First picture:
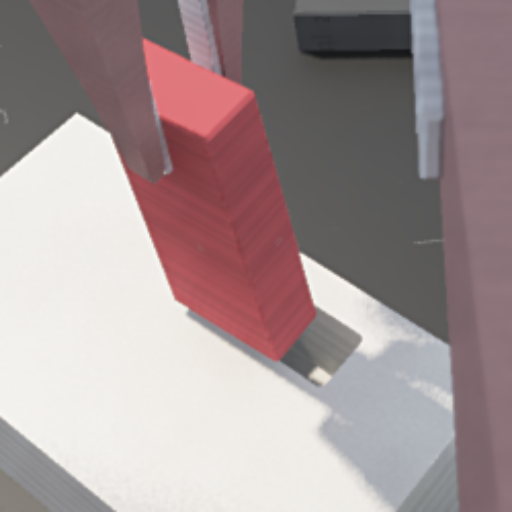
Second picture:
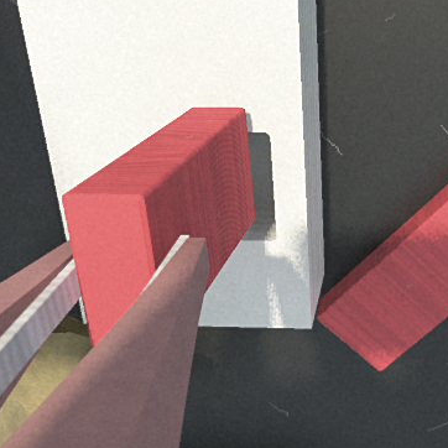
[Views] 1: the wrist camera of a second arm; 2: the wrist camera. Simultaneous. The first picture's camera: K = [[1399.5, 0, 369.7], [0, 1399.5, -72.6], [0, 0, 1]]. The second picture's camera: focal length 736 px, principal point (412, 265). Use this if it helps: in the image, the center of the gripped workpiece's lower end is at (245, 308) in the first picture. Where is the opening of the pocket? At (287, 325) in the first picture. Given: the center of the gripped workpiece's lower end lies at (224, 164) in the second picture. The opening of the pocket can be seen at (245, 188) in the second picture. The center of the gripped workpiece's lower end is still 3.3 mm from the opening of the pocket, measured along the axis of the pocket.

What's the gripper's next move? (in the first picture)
Swing the gripped workpiece's rear end 4° right, pivoting on its tip. Move the gripped workpiece 6 mm right and 3 mm towards the camera. Then guide it straight in.
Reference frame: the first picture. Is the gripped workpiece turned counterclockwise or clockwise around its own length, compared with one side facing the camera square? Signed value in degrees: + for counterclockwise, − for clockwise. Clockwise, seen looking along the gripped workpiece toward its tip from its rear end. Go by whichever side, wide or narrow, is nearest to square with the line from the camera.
34
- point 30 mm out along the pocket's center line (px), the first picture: (264, 207)
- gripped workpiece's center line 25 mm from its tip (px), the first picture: (211, 209)
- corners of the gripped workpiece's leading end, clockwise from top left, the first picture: (215, 259), (314, 316), (277, 360), (178, 299)
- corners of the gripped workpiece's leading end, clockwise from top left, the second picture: (194, 109), (243, 109), (253, 216), (207, 216)
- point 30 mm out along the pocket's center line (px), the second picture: (208, 253)
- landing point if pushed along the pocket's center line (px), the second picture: (228, 159)
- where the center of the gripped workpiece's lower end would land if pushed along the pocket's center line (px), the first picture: (247, 320)
